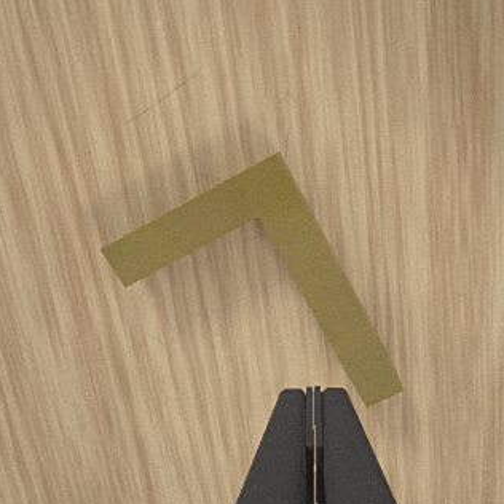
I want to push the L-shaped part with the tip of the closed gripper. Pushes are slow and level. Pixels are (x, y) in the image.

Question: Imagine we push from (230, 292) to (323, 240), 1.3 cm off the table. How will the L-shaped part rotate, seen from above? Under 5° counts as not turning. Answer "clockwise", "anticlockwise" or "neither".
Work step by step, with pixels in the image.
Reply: In the image, it goes mostly right.
The center of mass is at (275, 263).
The push's line passes through the center of mass.
Pushing right, through the center of mass, slides it with almost no turn.
Answer: neither
